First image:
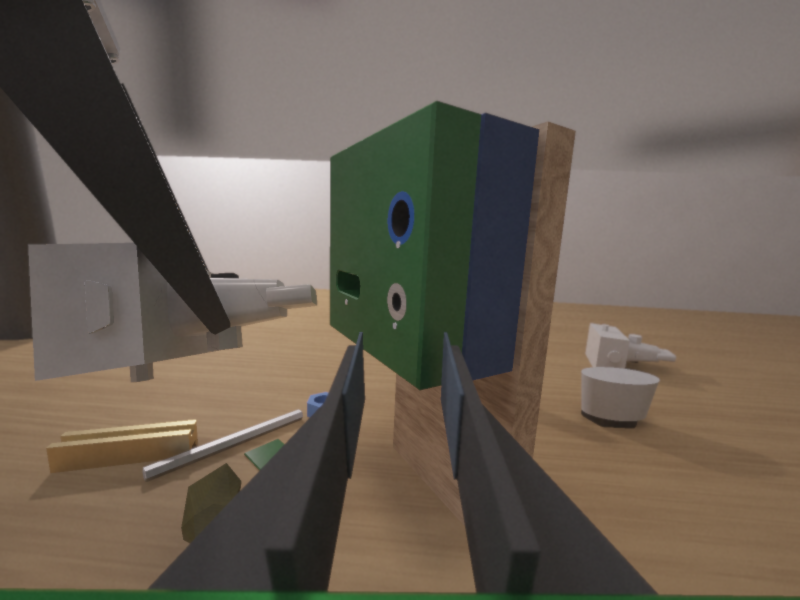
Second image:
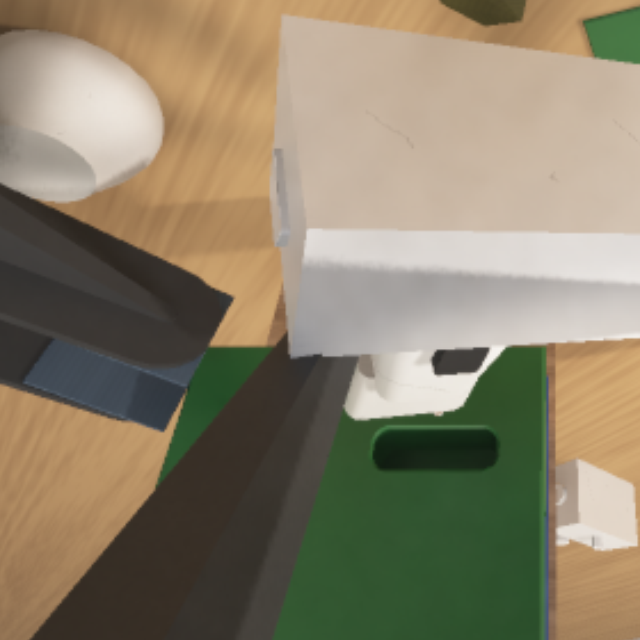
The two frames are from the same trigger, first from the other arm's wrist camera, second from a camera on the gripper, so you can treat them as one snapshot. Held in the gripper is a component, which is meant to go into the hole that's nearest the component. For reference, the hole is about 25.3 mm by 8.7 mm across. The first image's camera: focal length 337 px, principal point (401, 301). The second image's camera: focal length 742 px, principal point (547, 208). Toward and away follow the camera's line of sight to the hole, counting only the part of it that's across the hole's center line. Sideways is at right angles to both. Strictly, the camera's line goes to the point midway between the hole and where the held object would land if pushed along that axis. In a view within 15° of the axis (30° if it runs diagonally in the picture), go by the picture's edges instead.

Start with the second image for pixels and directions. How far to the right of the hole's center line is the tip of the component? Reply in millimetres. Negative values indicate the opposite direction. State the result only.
-2.6

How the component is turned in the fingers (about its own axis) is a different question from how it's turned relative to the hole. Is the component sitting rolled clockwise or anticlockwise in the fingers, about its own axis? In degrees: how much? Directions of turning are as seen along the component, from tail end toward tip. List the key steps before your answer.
Across its tip, its midline runs from (345, 405) to (459, 394)
Square in the fingers, that would run from (346, 388) to (460, 410)
So it's rolled about 18° anticlockwise
Answer: anticlockwise, 18°

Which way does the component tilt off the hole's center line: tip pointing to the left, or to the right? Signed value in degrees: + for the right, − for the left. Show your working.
Tip at (404, 399)
50 mm back along its center line: (482, 226)
If it were straight, that would be at (350, 243)
The difference has a component of 131.5 px to the right
At about 7.11 px/mm, that's 131.5 / 7.11 = 18.5 mm
Its tail end leans asin(18.5 / 50) = 22° that way, so its tip points to the left
Answer: -22

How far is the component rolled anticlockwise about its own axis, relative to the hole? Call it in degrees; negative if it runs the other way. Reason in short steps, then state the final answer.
Across its tip, its midline runs from (345, 405) to (459, 394)
Matched to the hole, that would run from (346, 389) to (460, 409)
So it's rolled about 17° anticlockwise
Answer: 17

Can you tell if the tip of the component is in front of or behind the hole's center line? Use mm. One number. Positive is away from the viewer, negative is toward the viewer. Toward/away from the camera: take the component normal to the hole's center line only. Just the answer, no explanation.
5.0

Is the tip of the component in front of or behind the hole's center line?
behind
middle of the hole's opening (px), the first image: (347, 283)
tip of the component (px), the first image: (314, 295)
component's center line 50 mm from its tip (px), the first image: (170, 309)
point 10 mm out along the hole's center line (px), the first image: (323, 284)
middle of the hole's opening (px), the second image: (435, 447)
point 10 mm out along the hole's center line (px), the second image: (428, 428)
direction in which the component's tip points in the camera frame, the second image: [-0.35, 0.67, 0.65]
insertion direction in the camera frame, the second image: [0.00, 0.63, 0.78]
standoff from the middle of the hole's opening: 15.0 mm
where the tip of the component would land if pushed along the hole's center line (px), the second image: (415, 430)
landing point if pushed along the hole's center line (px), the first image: (351, 293)

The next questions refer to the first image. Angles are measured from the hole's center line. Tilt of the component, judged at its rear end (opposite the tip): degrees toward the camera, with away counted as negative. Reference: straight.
-22°

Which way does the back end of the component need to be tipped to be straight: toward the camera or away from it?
The back end needs to be tipped toward the camera.
